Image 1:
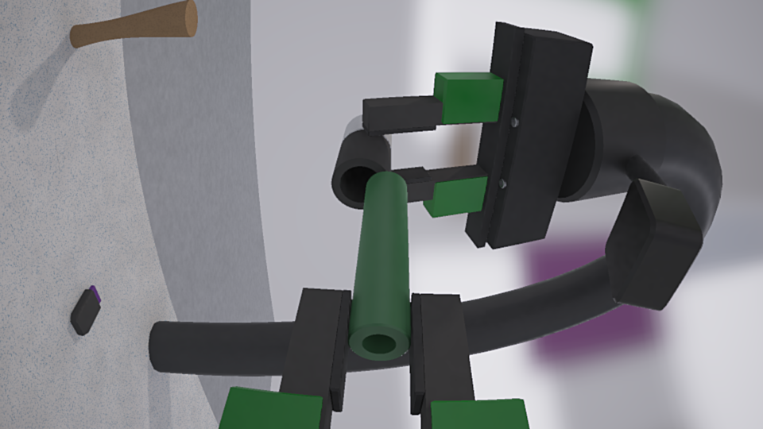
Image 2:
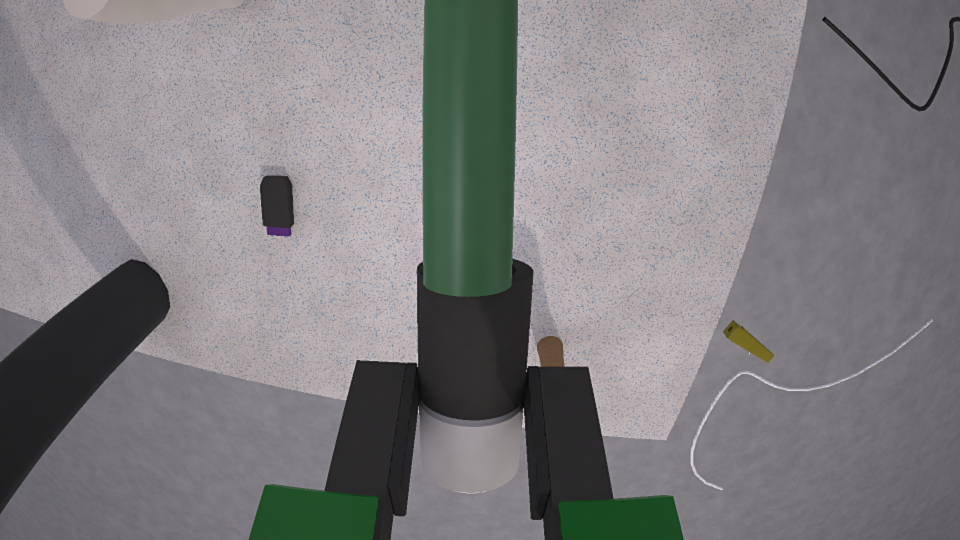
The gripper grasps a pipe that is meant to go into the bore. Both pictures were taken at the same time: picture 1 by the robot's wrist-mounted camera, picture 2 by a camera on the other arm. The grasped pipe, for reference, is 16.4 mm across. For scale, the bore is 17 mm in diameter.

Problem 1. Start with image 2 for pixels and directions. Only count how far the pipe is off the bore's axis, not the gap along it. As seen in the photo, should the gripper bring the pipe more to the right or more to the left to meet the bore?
It should bring it more to the right.
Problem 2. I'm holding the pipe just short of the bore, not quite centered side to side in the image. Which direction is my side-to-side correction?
Rightward.
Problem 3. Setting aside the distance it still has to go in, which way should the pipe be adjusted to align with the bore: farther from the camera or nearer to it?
Farther
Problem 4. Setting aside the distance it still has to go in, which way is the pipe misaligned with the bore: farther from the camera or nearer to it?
Nearer
